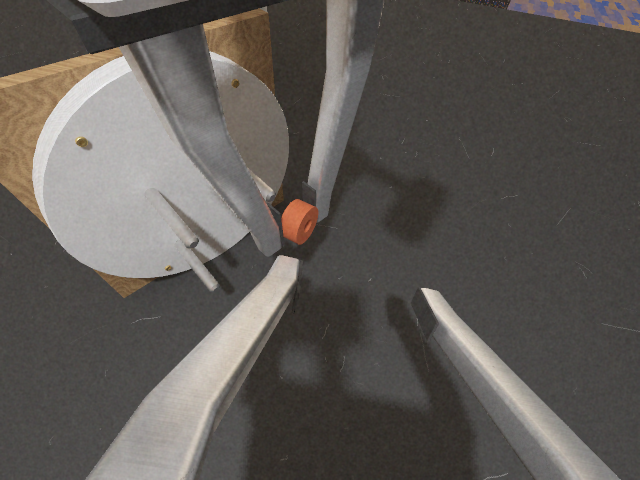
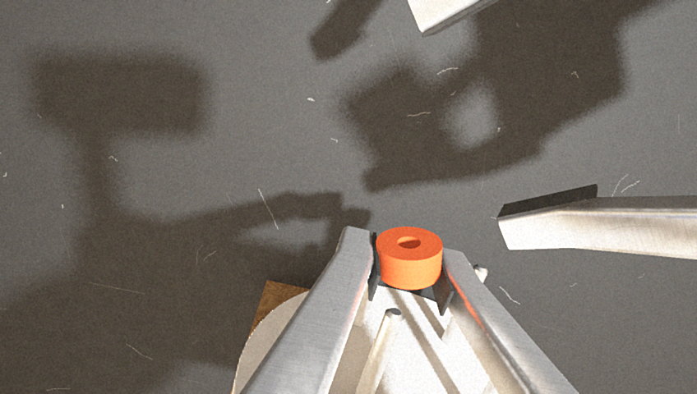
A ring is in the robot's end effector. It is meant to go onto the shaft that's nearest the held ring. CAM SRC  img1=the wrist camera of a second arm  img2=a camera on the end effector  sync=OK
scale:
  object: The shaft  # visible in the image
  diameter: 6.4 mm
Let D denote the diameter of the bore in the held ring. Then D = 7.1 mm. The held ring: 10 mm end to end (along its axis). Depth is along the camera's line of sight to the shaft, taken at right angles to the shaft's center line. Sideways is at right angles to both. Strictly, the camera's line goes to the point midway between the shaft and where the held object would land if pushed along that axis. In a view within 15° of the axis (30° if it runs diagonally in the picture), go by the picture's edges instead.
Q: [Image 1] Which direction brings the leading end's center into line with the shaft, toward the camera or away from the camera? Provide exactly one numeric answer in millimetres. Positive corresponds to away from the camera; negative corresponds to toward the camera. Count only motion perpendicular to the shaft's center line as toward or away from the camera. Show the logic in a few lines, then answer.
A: Image 1: leading end at (290, 217), shaft at (272, 198)
Image 2: leading end at (407, 270), shaft at (395, 311)
Let g be the gap along the axis, d the offset away from image 1's camera, and s the offset downward in image 1
s ≈ 1.3 mm
In image 1 it looks 12.9 mm out along the axis: 0.81 g + 0.58 d = 12.9
In image 2 it looks -1.0 mm across the axis (right is positive): -0.72 d + 0.69 s = -1.0
Solving: g = 14.0 mm, d = 2.6 mm
Answer: -2.6

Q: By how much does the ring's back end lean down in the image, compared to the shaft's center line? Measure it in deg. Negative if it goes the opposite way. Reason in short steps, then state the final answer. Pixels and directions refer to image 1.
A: Leading end at (290, 217)
10 mm back along its center line: (307, 225)
If it were straight, that would be at (303, 229)
The difference has a component of 5.4 px up in the image
At about 2.07 px/mm, that's 5.4 / 2.07 = 2.6 mm
Its back end leans asin(2.6 / 10) = 15° that way, so its leading end points down in the image
Answer: -15

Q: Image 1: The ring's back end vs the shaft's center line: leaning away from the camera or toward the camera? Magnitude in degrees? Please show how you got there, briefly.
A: If it were straight, the ring would be seen about 59° from end-on
It's seen about 66° from end-on
Its back end leans 66 - 59 = 7° away from the camera, so its leading end points toward the camera
Answer: 7° away
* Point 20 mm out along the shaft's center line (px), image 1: (298, 221)
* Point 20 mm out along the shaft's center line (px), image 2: (415, 259)
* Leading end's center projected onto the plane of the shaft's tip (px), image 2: (394, 305)
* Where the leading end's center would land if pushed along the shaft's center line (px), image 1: (273, 201)

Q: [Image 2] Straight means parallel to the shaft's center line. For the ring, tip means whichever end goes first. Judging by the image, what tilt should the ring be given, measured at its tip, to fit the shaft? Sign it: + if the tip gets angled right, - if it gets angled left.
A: -15°

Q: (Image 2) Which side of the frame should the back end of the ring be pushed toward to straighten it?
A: Right
